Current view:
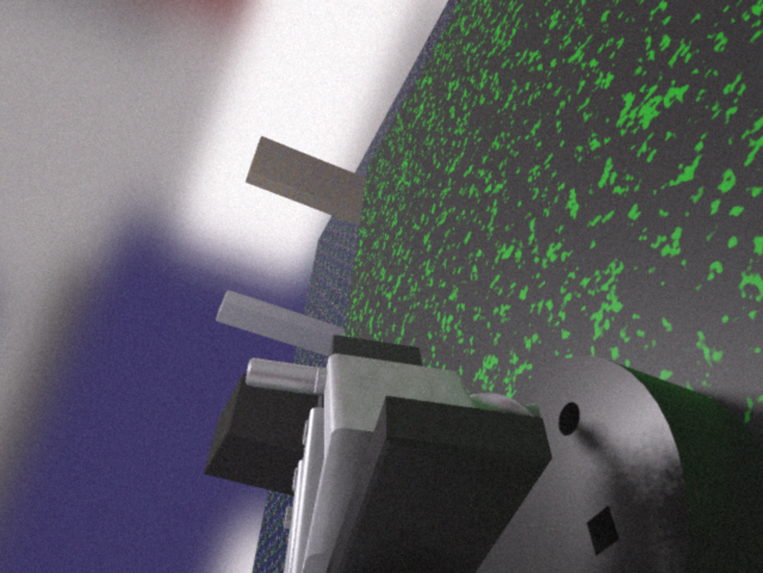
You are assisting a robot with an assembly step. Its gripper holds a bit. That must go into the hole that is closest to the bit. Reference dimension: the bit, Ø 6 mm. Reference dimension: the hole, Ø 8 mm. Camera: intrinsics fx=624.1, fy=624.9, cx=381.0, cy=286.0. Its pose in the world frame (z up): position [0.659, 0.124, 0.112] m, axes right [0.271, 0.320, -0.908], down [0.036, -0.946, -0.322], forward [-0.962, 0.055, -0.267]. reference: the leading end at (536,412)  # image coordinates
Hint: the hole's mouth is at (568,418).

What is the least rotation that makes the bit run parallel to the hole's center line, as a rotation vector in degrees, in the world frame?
[-10, 8, 0]
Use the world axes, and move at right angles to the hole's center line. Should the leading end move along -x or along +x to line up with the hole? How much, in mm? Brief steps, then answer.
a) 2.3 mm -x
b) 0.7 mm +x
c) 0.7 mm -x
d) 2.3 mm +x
Move toward the bottom of the picture ≈ -0.9 mm, along [0.06, -1.00, 0.00]
Move to the far side ≈ -2.4 mm, along [-1.00, -0.06, 0.00]
x: -0.9 × 0.06 + -2.4 × -1.0 = 2.3 mm
=> d
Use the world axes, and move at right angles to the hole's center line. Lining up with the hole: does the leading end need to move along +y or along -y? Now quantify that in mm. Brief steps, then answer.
Move toward the bottom of the picture ≈ -0.9 mm, along [0.06, -1.00, 0.00]
Move to the far side ≈ -2.4 mm, along [-1.00, -0.06, 0.00]
y: -0.9 × -1.0 + -2.4 × -0.06 = 1.0 mm
=> +y, 1.0 mm
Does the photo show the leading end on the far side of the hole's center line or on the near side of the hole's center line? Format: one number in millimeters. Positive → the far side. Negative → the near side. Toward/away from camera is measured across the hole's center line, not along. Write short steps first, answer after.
Leading end at (536,412), hole at (568,418)
Gap along the axis ≈ 7.0 mm
Pushed straight in, it lands at (561,420)
Its miss has a component of 6.3 px to the far side
Scale that way ≈ 2.59 px/mm
Offset = 6.3 / 2.59 = 2.4 mm
=> +2.4
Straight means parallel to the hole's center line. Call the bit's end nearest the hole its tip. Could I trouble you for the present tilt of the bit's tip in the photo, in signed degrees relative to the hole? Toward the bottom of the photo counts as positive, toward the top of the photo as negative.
-9°
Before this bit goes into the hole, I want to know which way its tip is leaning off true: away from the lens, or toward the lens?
Toward the lens
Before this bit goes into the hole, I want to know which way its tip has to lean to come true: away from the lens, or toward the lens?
Away from the lens
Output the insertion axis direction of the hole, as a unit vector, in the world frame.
[0.00, 0.00, -1.00]
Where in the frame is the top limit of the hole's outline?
(573,402)
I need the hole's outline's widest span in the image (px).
35 px
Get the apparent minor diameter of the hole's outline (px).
21 px
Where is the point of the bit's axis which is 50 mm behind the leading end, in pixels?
(321,381)
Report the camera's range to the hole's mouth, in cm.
15.3 cm
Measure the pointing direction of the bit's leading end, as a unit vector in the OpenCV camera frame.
[0.98, 0.16, 0.14]
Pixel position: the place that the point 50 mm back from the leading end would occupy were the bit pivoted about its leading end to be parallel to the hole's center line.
(335,348)
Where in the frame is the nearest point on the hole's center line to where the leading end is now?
(543,410)
